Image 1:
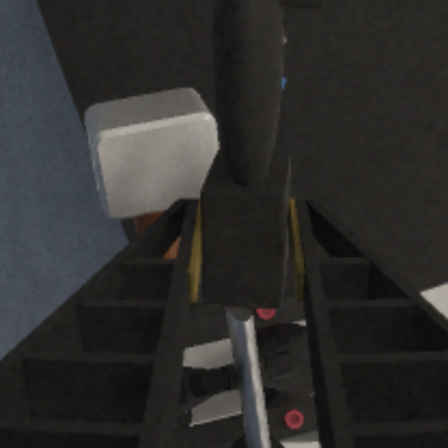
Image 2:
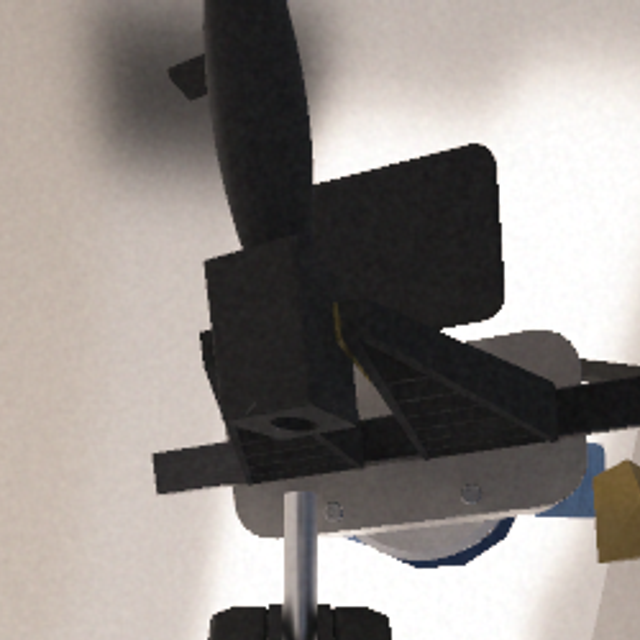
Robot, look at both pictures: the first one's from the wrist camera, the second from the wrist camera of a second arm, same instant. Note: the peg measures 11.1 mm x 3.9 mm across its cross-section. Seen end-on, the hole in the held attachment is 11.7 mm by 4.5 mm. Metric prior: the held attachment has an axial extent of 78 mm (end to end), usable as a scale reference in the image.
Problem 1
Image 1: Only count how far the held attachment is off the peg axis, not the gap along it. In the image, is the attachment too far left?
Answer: No

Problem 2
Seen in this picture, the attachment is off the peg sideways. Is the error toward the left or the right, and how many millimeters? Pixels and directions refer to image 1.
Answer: Toward the right, 2.2 mm

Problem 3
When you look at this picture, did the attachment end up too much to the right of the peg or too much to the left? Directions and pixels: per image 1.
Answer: right

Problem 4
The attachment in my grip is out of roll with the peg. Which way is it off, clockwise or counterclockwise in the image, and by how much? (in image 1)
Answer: Clockwise, by 21°.

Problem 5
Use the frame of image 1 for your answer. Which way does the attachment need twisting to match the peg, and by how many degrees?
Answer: Counterclockwise, 21°

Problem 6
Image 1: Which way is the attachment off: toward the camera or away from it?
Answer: Toward the camera, 7.7 mm.

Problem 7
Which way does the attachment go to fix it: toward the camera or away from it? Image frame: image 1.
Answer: Away from the camera, 7.7 mm.

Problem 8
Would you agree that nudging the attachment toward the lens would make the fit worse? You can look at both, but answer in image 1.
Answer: Yes

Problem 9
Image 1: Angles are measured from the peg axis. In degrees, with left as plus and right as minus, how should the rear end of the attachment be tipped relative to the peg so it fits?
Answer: +7°

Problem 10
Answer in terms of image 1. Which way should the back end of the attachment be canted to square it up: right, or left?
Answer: It should be canted left.

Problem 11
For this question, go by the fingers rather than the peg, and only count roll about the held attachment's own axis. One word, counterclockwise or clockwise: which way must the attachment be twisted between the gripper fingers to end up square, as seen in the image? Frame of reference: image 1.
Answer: counterclockwise

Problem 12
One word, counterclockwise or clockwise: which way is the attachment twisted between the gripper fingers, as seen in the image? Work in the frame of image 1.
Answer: clockwise

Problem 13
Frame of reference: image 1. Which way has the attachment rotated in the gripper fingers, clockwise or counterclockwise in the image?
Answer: Clockwise
